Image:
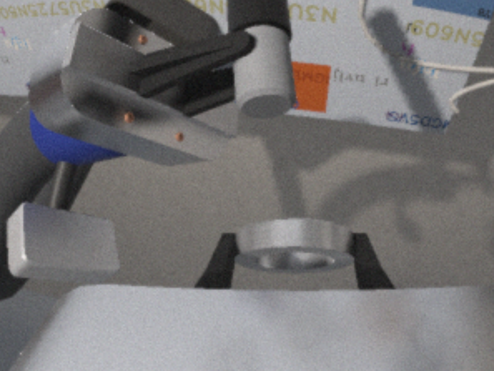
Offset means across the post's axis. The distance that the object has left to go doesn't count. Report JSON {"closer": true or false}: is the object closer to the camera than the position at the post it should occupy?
{"closer": true}
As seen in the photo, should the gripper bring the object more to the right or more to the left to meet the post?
It should bring it more to the left.
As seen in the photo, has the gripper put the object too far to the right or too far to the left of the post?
It has put it too far to the right.
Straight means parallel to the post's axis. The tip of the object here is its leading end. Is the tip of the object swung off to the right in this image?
Yes.
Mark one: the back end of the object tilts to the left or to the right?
left
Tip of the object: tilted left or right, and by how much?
Right by 6°
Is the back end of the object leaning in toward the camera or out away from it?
toward
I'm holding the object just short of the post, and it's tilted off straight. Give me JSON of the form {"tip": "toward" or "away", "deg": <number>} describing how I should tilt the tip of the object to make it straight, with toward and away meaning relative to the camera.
{"tip": "toward", "deg": 6}
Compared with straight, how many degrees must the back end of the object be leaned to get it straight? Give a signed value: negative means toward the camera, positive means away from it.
+6°
